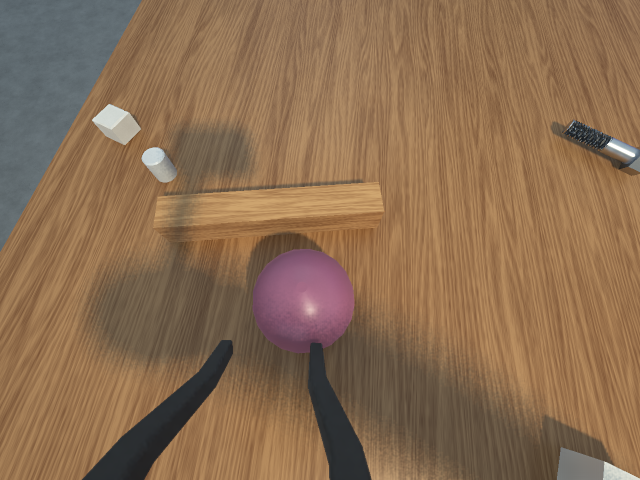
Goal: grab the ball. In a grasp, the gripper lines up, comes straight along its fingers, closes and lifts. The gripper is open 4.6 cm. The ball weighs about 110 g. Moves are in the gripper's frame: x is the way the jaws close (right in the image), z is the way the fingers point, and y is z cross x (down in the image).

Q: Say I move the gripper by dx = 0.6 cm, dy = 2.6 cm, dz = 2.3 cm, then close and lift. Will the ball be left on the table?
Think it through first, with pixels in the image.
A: Open fingertips: [251, 362] and [318, 364]
Their height above the table: 2.2 cm
Way in: clear.
Between the pads: nothing. They close 0.4 cm to the side of it.
Answer: Yes.
